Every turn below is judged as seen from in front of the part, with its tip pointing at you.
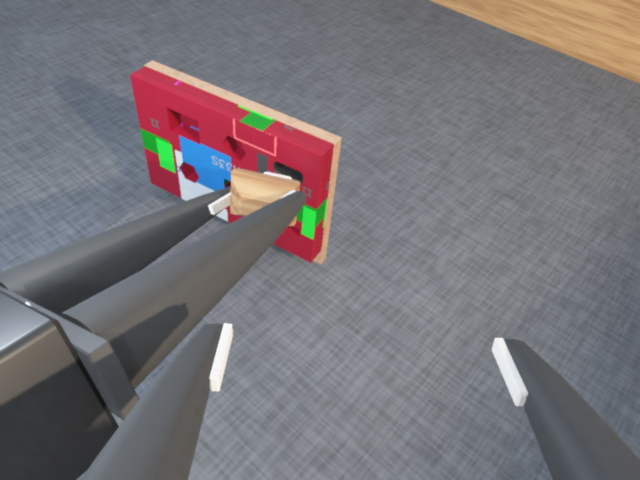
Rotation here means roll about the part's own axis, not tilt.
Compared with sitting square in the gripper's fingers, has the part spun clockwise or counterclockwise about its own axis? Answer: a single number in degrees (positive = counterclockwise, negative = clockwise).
22.4
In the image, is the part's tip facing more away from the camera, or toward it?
Away
